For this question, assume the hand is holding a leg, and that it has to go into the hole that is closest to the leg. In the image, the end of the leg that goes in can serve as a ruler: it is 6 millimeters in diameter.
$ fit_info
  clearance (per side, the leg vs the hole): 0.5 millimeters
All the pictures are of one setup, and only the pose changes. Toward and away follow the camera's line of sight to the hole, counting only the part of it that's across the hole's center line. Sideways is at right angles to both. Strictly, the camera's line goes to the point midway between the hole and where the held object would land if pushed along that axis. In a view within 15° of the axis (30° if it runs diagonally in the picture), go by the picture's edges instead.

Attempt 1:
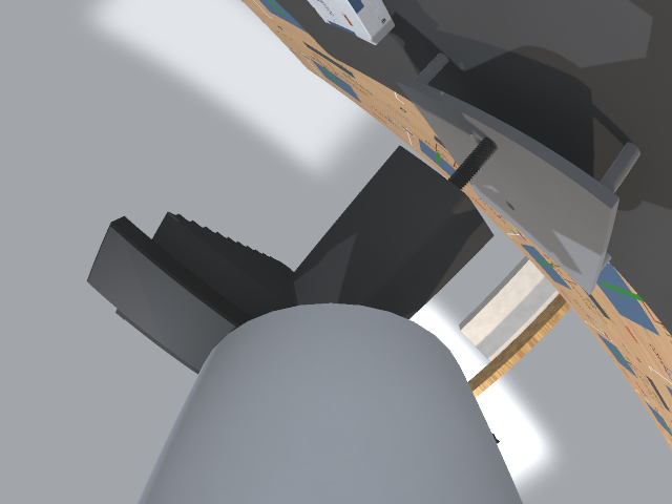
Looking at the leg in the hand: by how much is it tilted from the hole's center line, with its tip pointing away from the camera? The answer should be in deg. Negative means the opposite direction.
0
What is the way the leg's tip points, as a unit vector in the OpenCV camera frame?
[0.64, -0.72, -0.26]
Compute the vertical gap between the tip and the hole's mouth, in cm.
0.0 cm

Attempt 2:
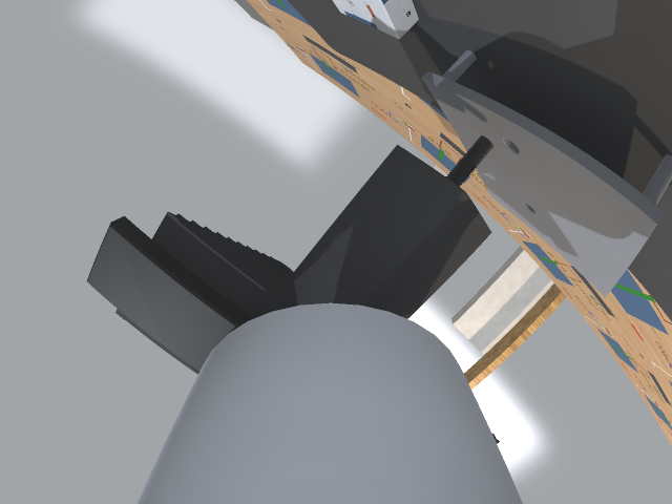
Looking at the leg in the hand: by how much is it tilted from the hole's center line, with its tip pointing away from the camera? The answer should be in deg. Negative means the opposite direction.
1
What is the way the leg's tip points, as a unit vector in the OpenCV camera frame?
[0.64, -0.74, -0.23]
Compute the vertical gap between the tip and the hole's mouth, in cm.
0.6 cm

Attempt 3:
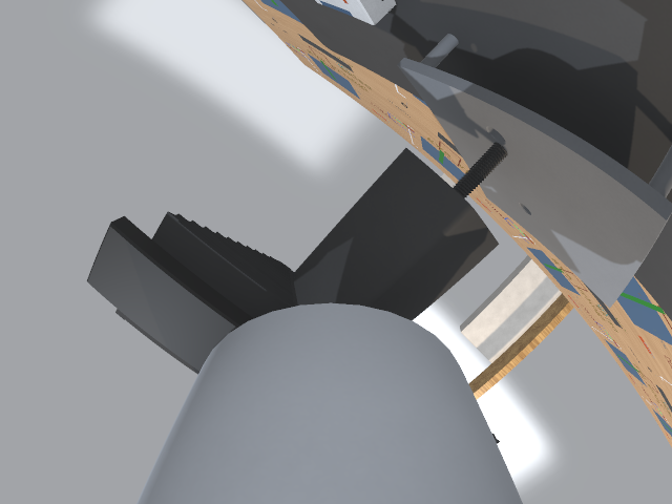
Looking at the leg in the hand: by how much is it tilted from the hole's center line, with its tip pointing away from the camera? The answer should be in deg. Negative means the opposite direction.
-3
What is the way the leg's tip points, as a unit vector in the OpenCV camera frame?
[0.66, -0.68, -0.31]
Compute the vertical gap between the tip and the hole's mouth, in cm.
0.0 cm

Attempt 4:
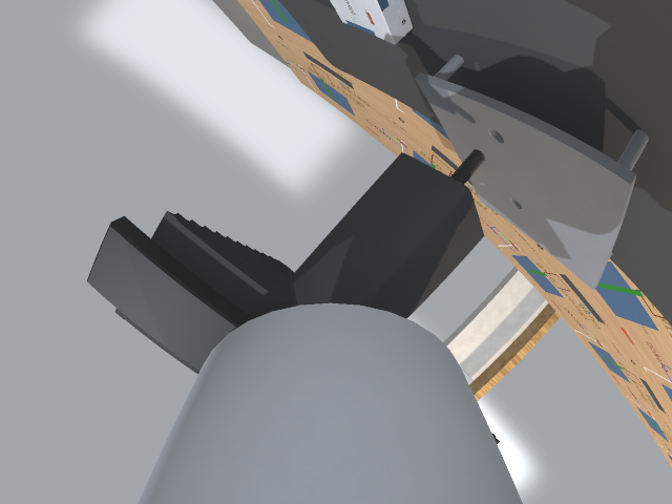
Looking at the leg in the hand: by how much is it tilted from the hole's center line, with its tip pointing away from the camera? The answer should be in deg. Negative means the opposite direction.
7
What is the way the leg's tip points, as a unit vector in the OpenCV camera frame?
[0.68, -0.73, -0.04]
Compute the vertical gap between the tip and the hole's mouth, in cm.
1.0 cm
